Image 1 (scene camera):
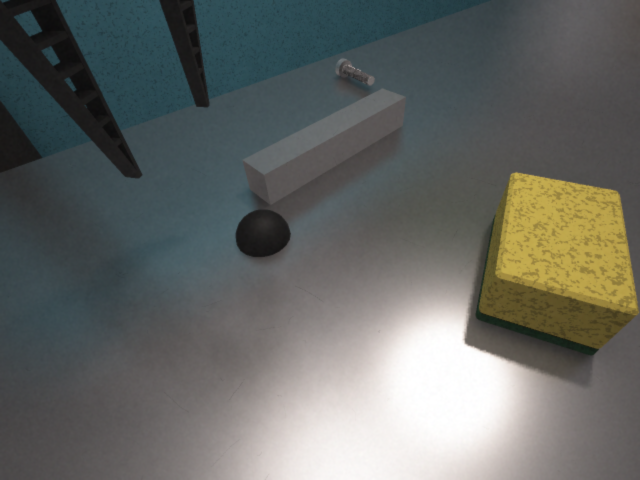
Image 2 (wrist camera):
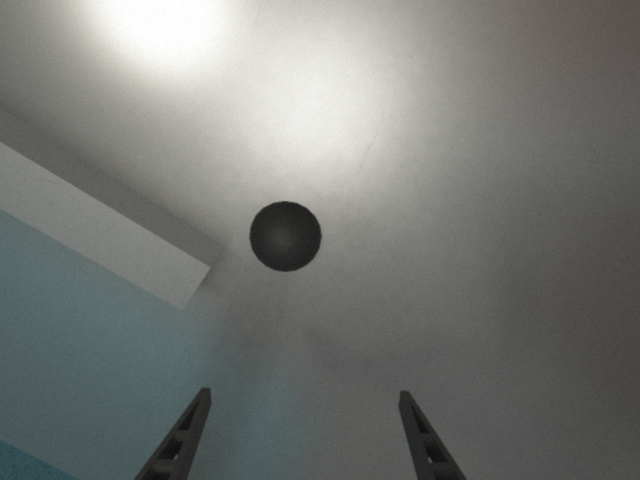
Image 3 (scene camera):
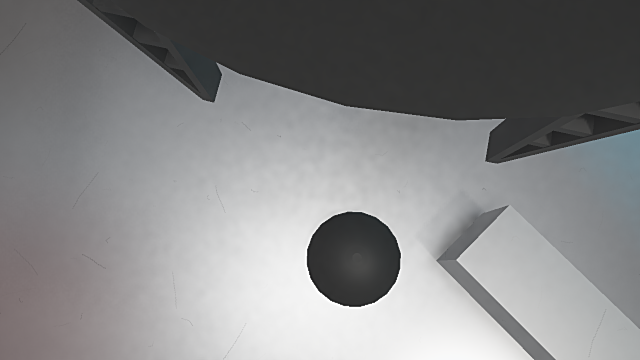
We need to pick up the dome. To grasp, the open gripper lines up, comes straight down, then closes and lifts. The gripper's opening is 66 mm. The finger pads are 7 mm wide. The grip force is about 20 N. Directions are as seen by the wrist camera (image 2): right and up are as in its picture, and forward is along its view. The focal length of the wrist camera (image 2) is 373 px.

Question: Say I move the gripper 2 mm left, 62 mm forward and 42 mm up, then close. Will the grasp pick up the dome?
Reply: No

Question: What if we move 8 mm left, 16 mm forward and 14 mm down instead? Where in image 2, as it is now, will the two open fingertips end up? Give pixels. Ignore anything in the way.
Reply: (201, 416) and (370, 418)

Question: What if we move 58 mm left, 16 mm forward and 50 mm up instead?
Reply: (73, 252) and (243, 256)

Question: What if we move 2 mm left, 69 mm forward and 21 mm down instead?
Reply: (245, 380) and (368, 383)

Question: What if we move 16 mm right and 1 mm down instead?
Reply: (257, 397) and (445, 400)
